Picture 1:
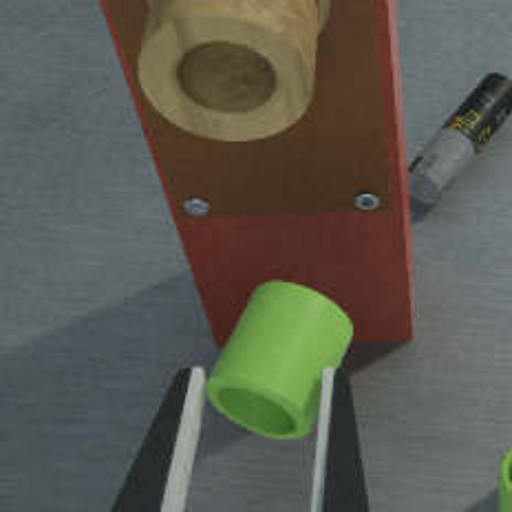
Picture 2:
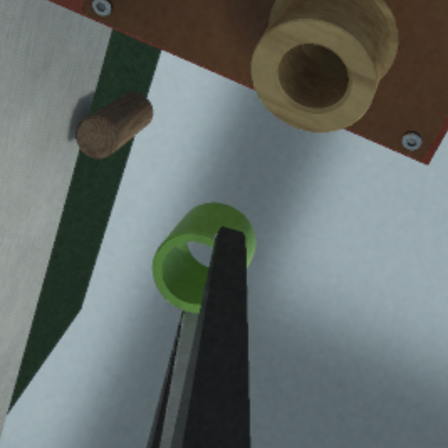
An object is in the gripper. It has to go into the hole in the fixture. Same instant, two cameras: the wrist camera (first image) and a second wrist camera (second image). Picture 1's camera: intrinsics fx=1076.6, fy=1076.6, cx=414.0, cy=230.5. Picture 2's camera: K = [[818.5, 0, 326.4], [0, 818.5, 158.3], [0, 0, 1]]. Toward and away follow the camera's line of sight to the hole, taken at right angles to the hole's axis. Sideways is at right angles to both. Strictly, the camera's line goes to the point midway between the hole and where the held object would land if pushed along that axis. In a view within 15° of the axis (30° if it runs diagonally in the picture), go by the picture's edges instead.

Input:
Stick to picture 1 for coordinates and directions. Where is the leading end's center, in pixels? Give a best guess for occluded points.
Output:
(303, 314)
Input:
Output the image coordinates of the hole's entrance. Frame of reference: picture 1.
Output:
(226, 82)
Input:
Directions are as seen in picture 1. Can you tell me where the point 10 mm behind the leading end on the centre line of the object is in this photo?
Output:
(276, 369)
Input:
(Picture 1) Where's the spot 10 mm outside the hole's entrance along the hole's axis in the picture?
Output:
(220, 124)
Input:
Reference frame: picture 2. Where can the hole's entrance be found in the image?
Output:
(312, 78)
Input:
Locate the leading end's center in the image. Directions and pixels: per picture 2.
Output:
(216, 240)
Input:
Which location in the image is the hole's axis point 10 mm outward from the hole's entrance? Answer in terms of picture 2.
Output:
(302, 99)
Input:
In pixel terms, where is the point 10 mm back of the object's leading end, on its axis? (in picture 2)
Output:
(204, 258)
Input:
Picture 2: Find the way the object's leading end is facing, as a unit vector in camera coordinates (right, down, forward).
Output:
[0.10, -0.25, 0.96]
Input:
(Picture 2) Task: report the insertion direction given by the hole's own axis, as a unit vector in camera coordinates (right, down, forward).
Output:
[0.21, -0.55, 0.81]
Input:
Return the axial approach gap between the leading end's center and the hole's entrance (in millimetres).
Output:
47
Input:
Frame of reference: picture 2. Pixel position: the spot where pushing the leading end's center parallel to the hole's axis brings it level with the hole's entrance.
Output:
(276, 122)
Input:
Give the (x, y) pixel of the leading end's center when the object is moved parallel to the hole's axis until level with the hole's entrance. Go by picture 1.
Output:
(317, 96)
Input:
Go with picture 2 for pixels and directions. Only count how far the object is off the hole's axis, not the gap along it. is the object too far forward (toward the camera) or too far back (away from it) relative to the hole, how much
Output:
too far back, 16 mm
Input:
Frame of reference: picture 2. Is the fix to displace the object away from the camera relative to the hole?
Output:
No
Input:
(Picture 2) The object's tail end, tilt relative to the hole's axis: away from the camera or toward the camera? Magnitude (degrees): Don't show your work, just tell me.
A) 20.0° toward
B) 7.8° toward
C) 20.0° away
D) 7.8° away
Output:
A
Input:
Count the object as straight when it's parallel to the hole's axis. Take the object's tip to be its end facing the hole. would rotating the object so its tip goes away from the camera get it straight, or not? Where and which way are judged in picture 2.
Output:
no
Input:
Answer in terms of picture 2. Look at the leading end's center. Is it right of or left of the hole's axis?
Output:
left
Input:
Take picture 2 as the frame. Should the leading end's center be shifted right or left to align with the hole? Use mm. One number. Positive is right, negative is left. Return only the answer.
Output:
3
